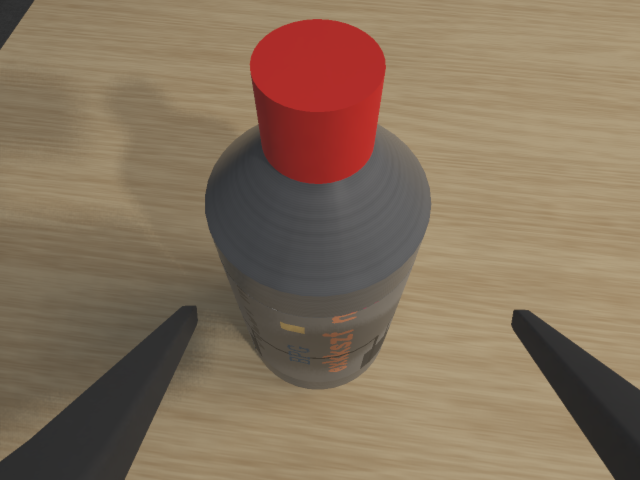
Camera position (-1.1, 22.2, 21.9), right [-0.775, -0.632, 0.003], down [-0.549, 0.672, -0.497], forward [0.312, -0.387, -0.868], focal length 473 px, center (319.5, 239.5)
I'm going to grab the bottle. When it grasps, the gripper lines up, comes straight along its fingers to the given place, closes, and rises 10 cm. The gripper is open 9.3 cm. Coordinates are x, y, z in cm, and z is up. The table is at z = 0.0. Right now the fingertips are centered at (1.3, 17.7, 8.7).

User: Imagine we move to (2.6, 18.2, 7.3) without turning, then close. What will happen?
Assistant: It slips out as the fingers close.

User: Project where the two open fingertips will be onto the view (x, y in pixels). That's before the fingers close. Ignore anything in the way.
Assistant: (165, 316) and (451, 320)
